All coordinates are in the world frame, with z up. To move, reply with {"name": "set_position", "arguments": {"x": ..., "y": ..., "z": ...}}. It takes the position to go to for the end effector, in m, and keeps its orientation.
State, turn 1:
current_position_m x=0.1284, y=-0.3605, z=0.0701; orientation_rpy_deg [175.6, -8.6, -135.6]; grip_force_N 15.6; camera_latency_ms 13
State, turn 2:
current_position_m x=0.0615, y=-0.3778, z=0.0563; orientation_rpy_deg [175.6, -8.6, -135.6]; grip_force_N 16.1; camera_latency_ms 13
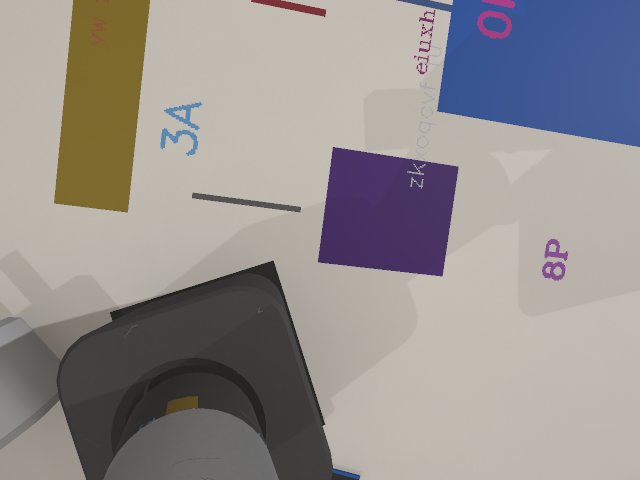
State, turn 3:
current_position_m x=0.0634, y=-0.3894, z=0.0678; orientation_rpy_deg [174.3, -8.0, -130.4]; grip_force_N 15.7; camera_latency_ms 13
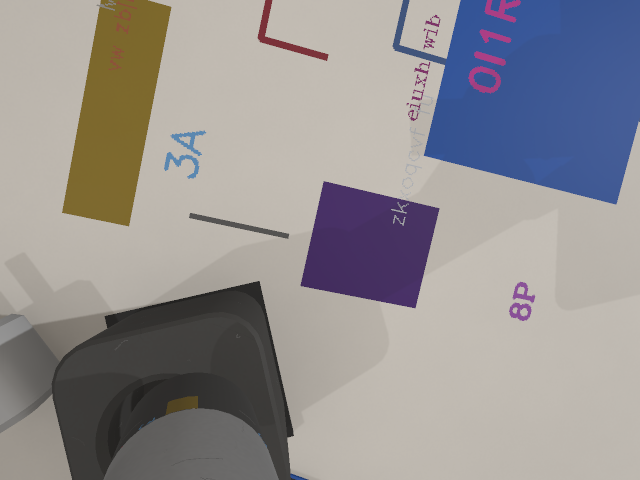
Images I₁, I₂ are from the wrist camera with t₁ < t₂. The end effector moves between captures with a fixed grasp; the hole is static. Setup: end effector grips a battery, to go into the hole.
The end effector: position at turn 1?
x=0.1284, y=-0.3605, z=0.0701

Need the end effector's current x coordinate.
0.0634 m
